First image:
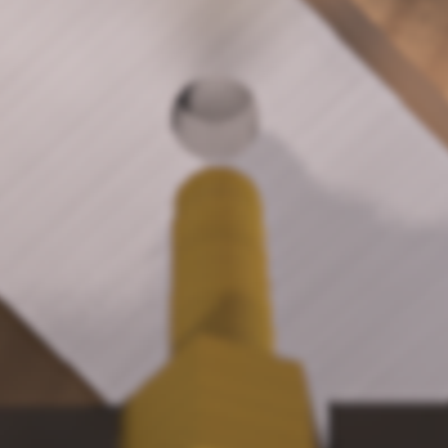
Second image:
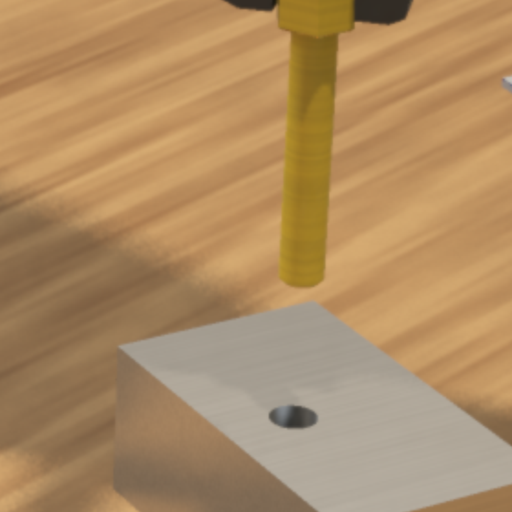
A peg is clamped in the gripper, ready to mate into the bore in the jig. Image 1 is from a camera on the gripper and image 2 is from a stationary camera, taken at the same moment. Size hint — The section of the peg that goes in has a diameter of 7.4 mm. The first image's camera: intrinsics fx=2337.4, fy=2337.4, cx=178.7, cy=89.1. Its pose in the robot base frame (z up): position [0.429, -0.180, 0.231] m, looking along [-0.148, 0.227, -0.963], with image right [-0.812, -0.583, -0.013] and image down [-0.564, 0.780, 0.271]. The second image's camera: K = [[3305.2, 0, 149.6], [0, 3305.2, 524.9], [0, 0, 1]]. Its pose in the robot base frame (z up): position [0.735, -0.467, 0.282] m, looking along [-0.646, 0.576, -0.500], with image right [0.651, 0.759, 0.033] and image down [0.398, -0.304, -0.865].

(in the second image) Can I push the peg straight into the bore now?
Yes. It's lined up and straight, so slide it straight in.
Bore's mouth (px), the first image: [215, 118]
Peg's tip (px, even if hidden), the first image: [217, 206]
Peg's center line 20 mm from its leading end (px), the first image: [220, 294]
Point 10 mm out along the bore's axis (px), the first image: [215, 151]
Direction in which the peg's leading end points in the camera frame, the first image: [0.01, -0.27, 0.96]
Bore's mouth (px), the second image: [293, 417]
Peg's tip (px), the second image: [301, 280]
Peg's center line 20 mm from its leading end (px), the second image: [307, 165]
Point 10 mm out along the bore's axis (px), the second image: [296, 362]
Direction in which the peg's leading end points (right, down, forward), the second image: [-0.03, 0.87, 0.50]
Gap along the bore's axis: 25 mm
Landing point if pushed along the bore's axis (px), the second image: [292, 416]
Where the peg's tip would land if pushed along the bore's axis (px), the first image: [216, 119]

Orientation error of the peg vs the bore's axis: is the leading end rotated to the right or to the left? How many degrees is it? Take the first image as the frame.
0°
